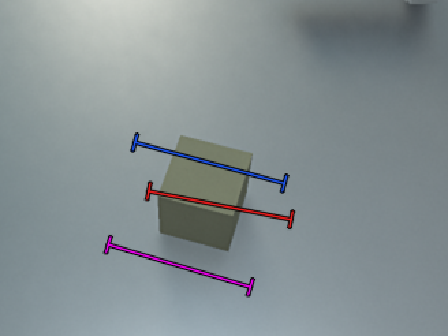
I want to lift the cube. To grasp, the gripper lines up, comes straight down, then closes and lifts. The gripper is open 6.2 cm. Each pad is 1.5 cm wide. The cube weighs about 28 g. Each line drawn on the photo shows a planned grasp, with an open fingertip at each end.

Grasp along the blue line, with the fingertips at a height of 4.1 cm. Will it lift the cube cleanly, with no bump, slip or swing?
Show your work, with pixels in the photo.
Open fingertips: [134, 142] and [284, 183]
Way in: clear.
Between the pads: nothing. They close 0.9 cm short of it.
Answer: No
